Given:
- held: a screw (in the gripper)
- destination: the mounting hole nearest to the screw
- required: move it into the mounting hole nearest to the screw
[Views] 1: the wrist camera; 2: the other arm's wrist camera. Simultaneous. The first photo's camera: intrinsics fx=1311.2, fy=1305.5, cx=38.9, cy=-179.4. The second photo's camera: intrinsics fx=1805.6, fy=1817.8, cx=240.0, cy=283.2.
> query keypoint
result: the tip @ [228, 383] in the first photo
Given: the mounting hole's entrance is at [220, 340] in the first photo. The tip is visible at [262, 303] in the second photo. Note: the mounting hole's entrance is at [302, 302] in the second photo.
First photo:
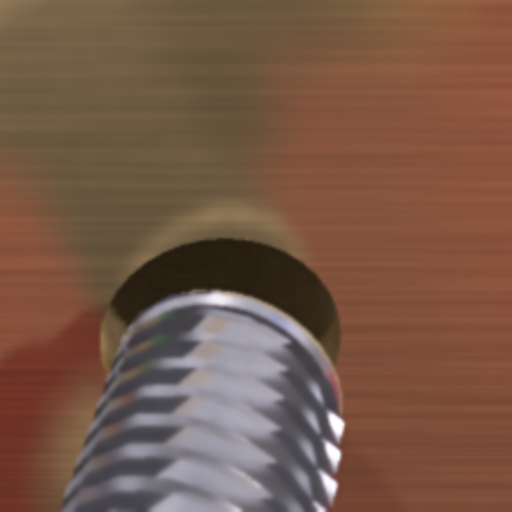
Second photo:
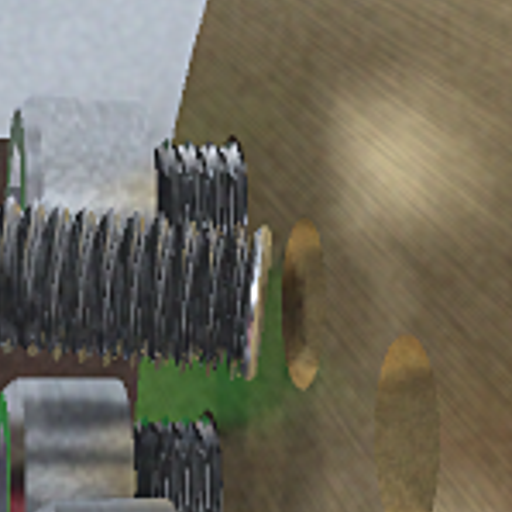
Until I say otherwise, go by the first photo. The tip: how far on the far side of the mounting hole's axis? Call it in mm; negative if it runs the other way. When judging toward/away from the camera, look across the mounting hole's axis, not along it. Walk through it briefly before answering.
The first photo: tip at [228, 383], mounting hole at [220, 340]
The second photo: tip at [262, 303], mounting hole at [302, 302]
Let g be the gap along the axis, d the offset away from the first photo's camera, and s the offset to the right in the first photo
s ≈ 0.0 mm
In the first photo it looks 2.1 mm out along the axis: 0.64 g + 0.77 d = 2.1
In the second photo it looks 3.0 mm out along the axis: 0.96 g + 0.03 d - 0.26 s = 3.0
Solving: g = 3.1 mm, d = 0.1 mm
So: +0.1

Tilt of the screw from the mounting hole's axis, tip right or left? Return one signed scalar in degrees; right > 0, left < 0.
+17

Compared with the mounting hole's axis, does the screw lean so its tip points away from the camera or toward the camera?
Away
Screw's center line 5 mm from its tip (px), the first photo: [211, 452]
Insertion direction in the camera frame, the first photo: [0.00, -0.30, 0.95]
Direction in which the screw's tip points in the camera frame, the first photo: [0.29, -0.28, 0.91]
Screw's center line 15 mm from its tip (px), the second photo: [65, 281]
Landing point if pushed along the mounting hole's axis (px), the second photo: [302, 304]
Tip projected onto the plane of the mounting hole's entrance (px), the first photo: [220, 342]

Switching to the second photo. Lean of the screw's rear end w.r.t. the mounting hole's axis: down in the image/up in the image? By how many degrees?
Up, 6°
